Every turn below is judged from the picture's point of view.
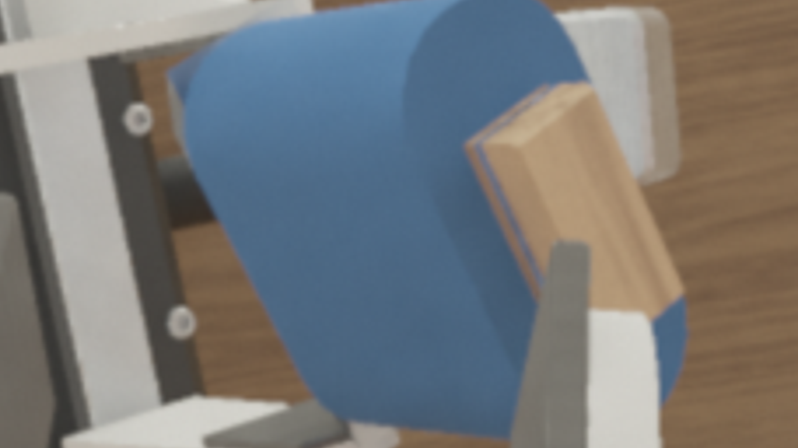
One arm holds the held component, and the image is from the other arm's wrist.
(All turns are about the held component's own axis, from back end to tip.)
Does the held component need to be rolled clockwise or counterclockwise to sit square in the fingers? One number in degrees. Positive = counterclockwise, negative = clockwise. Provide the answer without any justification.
-19

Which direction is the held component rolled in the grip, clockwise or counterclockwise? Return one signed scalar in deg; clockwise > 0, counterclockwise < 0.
-19
